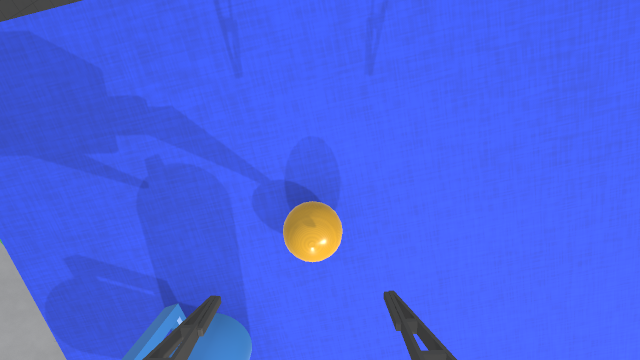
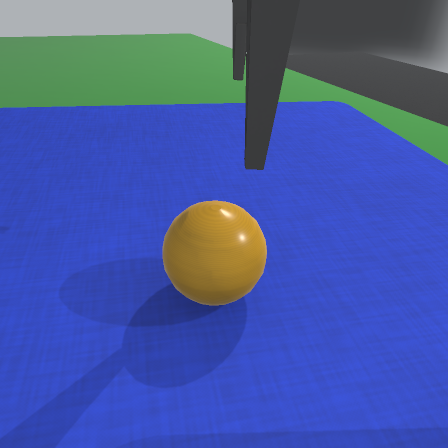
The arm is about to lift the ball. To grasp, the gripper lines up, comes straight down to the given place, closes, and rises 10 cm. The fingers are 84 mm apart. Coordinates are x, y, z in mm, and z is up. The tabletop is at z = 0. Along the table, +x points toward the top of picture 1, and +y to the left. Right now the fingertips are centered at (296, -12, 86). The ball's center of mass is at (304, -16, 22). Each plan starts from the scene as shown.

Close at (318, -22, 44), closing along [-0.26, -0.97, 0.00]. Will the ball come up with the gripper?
No

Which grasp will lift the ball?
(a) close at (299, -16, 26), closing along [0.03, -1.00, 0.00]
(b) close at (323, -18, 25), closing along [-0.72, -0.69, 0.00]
(a)

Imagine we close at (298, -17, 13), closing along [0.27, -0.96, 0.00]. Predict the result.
It's held firmly, and lifts cleanly.
